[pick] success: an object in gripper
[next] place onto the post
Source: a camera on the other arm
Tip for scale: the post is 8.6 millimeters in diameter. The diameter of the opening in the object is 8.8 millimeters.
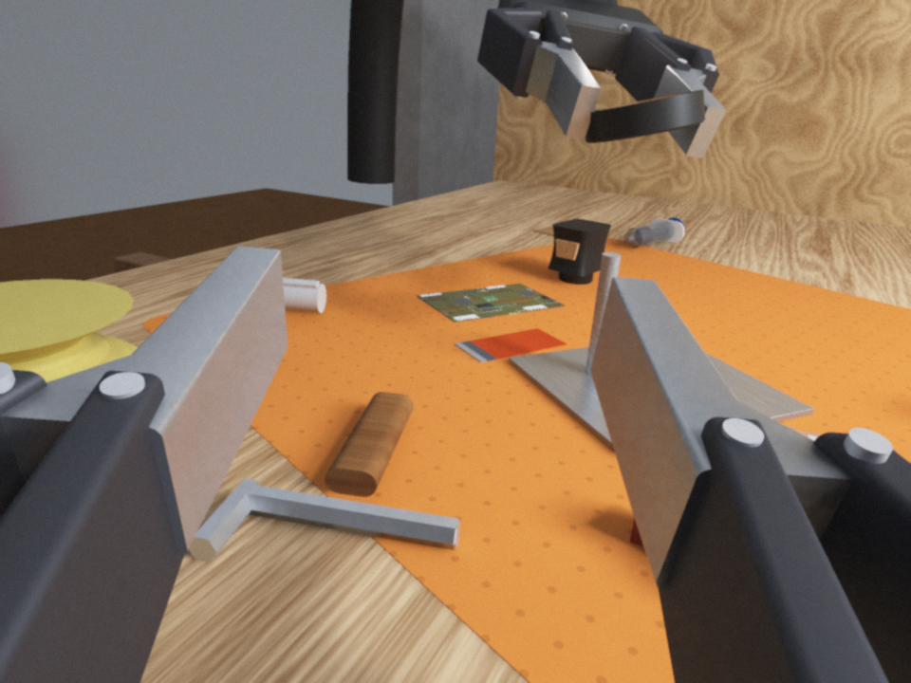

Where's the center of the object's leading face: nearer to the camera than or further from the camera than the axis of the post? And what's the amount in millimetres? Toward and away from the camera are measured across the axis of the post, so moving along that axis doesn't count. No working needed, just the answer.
7 mm nearer
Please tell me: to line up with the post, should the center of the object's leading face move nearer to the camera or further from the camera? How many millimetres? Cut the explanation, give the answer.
7 mm further
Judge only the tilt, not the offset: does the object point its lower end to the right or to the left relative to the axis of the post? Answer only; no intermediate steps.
Right
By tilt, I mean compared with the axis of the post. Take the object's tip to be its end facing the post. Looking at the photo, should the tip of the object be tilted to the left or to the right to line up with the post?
To the left.
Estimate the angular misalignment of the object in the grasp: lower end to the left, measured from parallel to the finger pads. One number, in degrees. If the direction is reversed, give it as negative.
-19
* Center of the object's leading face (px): (643,132)
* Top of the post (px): (611,254)
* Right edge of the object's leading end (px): (705,121)
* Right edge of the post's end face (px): (620,255)
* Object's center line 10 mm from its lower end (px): (641,107)
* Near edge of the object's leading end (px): (644,136)
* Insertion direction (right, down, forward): [-0.05, 0.92, 0.38]
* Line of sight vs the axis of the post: 77°
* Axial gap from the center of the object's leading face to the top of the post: 55 mm
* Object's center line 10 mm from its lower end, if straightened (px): (647,106)
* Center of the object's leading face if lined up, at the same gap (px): (629,130)
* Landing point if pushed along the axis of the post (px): (623,259)
